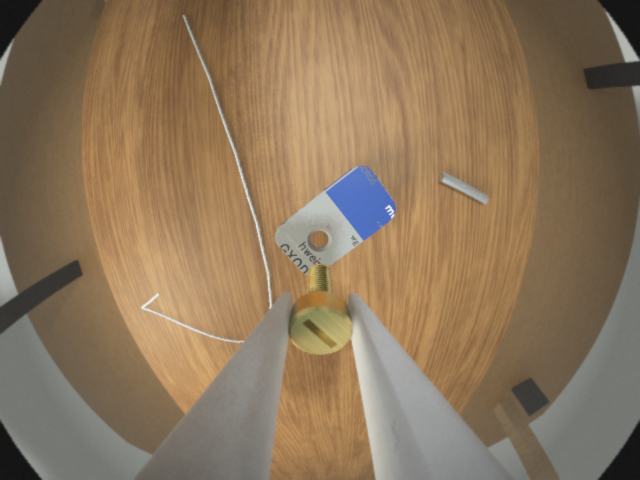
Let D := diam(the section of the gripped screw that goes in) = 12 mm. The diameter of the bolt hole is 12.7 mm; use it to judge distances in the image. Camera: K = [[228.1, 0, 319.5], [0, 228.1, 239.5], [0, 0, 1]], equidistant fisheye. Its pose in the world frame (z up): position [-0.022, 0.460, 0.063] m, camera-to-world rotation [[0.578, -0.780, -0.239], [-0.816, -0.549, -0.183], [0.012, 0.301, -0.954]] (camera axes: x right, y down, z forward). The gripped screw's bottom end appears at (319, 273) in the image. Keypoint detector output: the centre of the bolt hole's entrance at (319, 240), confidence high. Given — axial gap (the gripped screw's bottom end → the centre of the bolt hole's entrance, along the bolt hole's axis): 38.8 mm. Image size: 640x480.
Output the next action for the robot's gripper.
Move the gripped screw 0.6 mm right and 5.9 mm toward the camera. Then slide it straight in.
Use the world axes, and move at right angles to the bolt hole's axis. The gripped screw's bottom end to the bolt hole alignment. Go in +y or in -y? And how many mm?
+y, 3.0 mm
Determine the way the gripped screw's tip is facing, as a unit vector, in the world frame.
[0.00, 0.00, -1.00]
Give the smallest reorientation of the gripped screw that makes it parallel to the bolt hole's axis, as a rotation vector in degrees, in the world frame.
[0, 0, 0]
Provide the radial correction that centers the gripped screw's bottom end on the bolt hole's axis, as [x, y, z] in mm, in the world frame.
[5.1, 3.0, 0.0]
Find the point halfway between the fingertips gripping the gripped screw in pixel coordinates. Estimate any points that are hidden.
(320, 303)
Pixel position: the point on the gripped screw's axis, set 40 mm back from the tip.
(320, 319)
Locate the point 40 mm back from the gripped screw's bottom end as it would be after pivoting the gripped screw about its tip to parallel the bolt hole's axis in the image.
(320, 319)
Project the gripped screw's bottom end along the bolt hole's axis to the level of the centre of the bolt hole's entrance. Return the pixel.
(318, 248)
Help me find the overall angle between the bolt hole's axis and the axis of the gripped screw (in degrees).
0.0°
